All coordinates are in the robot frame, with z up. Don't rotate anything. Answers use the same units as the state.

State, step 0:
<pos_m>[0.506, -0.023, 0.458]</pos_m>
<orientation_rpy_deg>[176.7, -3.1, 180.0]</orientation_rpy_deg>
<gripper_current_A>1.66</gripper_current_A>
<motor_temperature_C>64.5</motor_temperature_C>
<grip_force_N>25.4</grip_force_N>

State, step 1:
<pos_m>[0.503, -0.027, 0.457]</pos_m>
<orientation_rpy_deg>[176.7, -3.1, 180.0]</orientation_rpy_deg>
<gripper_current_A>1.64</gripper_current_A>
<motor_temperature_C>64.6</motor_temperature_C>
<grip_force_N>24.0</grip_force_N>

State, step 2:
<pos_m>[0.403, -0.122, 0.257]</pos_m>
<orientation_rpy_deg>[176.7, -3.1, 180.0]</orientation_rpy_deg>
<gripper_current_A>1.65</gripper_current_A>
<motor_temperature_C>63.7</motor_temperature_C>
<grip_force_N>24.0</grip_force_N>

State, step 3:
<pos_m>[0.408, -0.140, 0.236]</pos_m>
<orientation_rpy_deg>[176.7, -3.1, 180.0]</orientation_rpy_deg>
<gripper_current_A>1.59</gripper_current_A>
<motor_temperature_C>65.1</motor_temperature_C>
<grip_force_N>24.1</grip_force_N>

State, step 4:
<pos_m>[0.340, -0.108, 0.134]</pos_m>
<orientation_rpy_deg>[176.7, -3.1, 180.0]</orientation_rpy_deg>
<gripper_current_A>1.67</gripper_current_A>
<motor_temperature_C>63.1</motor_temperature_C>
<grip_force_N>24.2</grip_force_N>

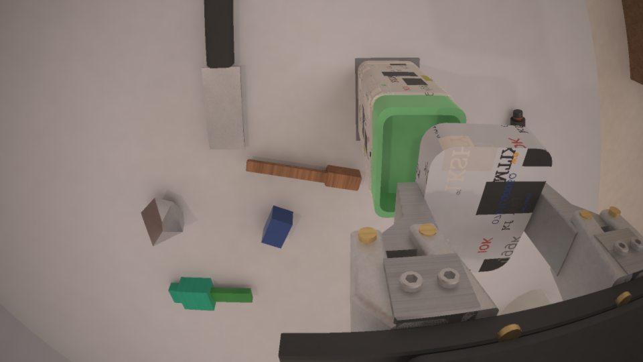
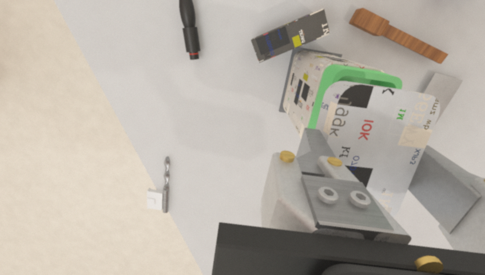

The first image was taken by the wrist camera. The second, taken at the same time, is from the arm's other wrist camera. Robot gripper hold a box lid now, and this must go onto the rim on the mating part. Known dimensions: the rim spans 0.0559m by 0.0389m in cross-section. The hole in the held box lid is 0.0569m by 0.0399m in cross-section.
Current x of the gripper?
0.340

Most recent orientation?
[176.7, -3.1, 180.0]

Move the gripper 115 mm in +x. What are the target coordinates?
[0.455, -0.108, 0.134]

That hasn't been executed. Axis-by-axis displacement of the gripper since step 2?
[-0.063, 0.014, -0.123]
